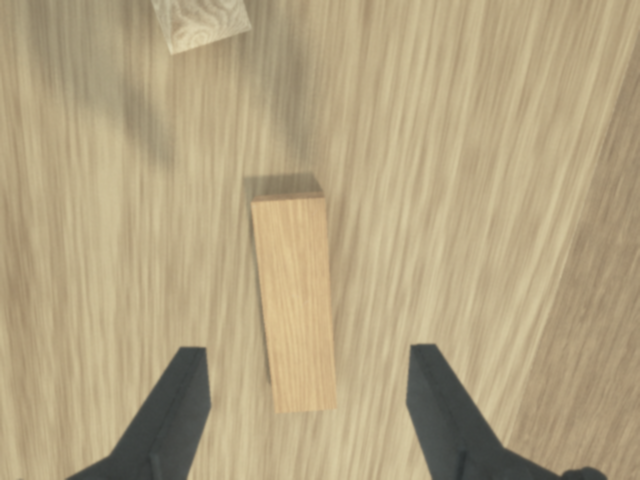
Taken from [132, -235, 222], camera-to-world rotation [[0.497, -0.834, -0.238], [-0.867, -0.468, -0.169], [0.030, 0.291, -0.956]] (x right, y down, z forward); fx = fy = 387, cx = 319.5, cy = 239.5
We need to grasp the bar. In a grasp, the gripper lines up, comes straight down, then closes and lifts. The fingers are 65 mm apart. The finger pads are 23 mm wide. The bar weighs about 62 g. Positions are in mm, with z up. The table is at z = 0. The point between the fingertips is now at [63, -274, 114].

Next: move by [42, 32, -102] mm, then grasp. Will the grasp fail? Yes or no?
Yes
